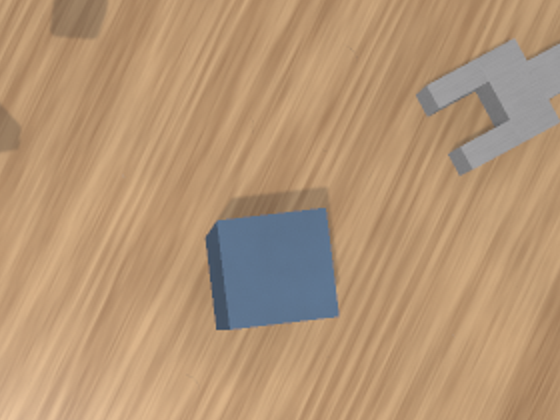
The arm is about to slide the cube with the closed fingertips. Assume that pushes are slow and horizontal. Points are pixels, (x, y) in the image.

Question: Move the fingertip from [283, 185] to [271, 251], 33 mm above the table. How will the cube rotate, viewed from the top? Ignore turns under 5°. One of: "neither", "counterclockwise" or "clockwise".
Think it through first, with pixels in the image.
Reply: In the image, it goes mostly down.
The center of mass is at [266, 273]. Projected to the push's height, it's at [270, 272].
The push's line passes through the center of mass.
Pushing down, through the center of mass, slides it with almost no turn.
Answer: neither
